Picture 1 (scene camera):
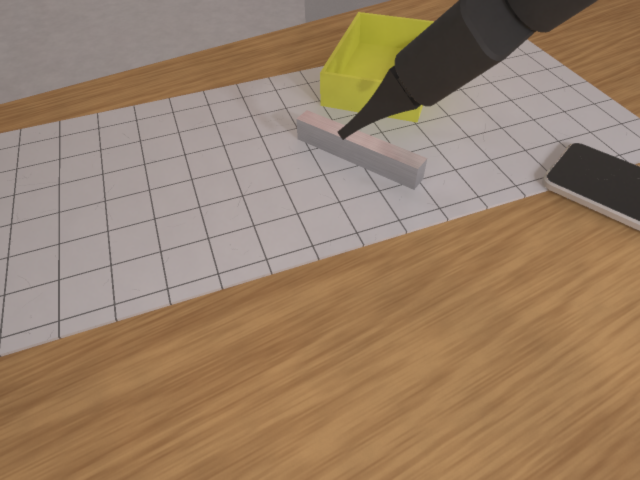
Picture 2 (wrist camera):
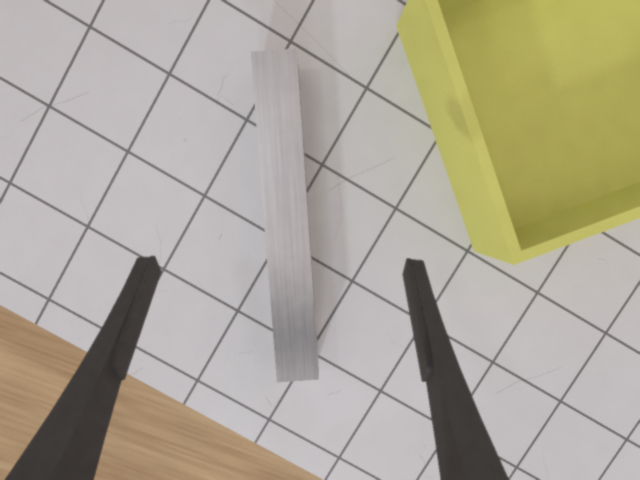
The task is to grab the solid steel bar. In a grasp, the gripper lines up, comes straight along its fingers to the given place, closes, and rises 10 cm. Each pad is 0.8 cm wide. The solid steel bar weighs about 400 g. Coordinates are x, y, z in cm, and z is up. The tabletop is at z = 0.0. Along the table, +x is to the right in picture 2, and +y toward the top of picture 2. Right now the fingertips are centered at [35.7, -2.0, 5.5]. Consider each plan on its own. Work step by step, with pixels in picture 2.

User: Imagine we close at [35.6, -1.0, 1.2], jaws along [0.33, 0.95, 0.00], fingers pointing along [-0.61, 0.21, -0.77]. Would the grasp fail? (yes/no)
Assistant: Open fingertips: [258, 310] and [318, 136]
Their height above the table: 1.2 cm
Way in: a finger hits the solid steel bar at [288, 333].
Answer: yes

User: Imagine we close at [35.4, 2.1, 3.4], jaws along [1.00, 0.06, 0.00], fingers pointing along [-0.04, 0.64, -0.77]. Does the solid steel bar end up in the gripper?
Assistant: Open fingertips: [168, 148] and [384, 134]
Their height above the table: 3.4 cm
Way in: clear.
Between the pads: nothing. They close 1.0 cm short of it.
Answer: No

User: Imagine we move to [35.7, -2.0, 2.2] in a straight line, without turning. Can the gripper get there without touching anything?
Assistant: Path of the gripper's tip: [281, 264] to [288, 251]
Height above the table: 5.5 cm to 2.2 cm
Nothing is in the way.
Answer: Yes
